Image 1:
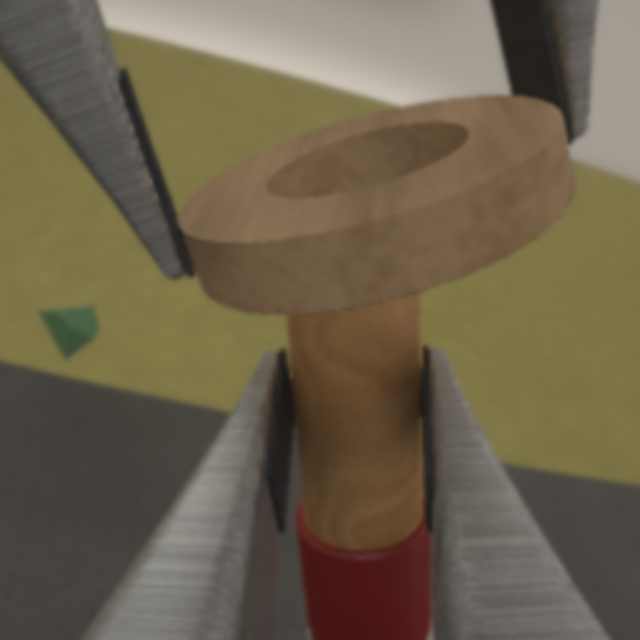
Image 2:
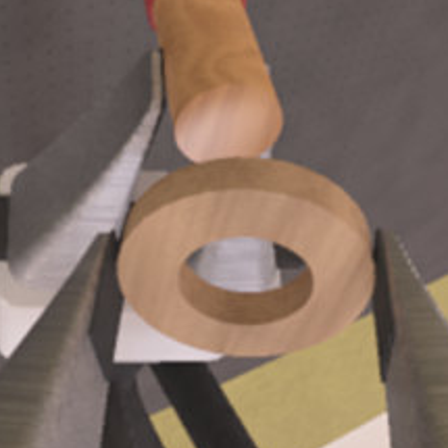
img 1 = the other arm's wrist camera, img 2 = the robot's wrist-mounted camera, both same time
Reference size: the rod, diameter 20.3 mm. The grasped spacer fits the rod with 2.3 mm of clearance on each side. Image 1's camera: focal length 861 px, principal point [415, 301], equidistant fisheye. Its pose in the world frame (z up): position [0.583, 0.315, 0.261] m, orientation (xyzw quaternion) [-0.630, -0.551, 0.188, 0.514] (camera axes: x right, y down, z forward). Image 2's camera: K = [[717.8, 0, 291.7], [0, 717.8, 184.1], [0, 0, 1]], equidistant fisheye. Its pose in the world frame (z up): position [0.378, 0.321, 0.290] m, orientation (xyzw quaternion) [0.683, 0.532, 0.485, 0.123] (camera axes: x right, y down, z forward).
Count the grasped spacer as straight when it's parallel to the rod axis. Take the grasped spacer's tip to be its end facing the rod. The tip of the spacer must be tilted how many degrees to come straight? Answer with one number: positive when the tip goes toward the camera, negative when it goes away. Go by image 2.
+6°
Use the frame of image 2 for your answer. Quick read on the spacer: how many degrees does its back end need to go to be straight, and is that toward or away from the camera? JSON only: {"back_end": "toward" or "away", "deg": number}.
{"back_end": "away", "deg": 6}
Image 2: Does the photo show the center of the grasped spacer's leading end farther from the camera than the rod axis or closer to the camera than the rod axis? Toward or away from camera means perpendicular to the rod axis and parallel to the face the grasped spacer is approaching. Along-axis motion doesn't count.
Farther
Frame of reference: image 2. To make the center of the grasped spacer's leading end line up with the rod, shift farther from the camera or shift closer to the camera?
Closer
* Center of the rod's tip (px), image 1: [352, 277]
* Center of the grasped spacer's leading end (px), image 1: [384, 221]
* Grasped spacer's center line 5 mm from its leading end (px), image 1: [373, 183]
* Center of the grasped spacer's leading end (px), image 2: [247, 250]
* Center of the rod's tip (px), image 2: [229, 127]
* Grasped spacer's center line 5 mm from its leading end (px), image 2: [246, 270]
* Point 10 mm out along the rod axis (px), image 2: [239, 164]
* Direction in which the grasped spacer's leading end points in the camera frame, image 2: [-0.01, -0.67, 0.74]
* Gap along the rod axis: 15 mm
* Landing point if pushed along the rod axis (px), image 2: [232, 194]
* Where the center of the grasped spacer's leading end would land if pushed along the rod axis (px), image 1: [387, 330]
